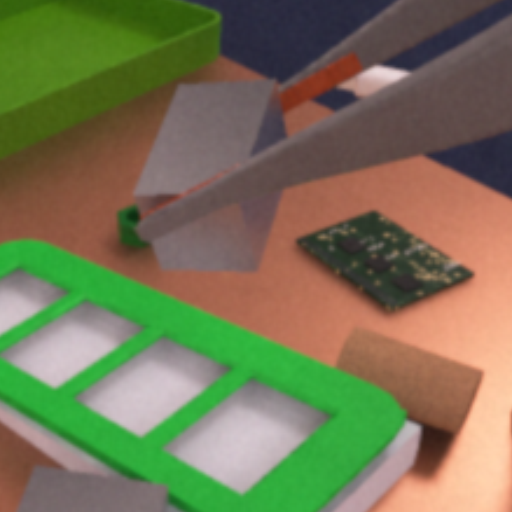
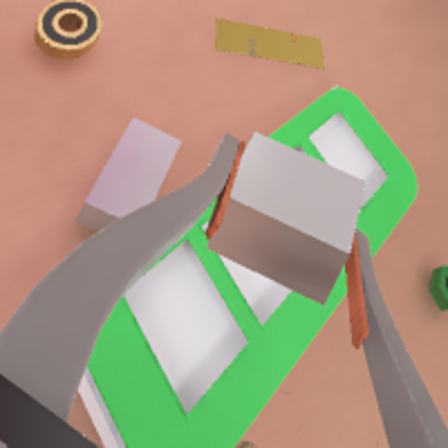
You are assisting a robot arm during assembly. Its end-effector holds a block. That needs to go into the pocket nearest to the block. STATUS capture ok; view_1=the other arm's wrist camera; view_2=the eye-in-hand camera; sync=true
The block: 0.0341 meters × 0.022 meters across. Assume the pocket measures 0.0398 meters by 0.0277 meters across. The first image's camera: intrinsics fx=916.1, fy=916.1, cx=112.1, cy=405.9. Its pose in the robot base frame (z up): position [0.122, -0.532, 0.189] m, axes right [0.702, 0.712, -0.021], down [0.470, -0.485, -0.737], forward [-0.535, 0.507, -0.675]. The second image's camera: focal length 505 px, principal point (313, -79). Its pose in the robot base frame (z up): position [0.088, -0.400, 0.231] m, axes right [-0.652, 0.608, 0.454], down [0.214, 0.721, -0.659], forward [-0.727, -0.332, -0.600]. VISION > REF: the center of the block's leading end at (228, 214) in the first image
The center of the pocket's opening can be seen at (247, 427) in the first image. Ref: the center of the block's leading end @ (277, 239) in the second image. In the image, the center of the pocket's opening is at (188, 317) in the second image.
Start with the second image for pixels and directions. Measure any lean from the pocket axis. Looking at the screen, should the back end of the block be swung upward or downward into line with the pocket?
downward

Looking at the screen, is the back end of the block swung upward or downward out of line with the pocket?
upward

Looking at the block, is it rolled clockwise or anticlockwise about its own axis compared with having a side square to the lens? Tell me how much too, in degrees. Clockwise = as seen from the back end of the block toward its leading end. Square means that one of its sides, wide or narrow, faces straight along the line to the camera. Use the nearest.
Anticlockwise, 1.3°

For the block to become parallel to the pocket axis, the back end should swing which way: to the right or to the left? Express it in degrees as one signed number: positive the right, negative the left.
14.1

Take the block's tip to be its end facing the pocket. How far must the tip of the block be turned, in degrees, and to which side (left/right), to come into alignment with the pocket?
14.1 degrees, left

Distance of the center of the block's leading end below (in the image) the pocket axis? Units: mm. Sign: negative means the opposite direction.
-4.9

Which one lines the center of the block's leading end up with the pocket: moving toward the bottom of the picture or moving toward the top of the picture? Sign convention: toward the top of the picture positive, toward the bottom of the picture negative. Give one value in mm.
-4.9

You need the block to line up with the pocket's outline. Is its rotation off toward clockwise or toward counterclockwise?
It's off toward counterclockwise.

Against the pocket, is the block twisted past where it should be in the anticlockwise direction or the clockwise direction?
anticlockwise

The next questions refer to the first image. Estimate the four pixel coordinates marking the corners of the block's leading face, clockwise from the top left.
(201, 162), (292, 160), (258, 272), (161, 269)

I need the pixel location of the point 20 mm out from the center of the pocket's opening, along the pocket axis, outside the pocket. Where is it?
(248, 367)

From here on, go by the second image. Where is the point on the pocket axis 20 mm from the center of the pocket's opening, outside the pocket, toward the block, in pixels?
(212, 301)

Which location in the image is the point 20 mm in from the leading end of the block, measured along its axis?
(295, 193)

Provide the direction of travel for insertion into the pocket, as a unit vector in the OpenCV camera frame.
[-0.51, 0.68, 0.54]

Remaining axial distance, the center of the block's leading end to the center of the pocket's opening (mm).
63.0 mm

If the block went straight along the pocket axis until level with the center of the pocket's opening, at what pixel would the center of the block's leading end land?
(193, 300)

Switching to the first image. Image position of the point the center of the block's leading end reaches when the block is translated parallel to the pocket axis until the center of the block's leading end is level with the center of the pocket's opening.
(228, 426)

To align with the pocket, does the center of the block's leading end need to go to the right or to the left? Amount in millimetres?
Right, 5.0 mm

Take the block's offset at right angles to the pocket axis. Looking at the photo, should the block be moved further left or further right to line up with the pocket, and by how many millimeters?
Further right, 5.0 mm

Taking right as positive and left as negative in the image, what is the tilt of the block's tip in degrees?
11.5°

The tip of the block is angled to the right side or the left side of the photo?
It is angled to the right side.
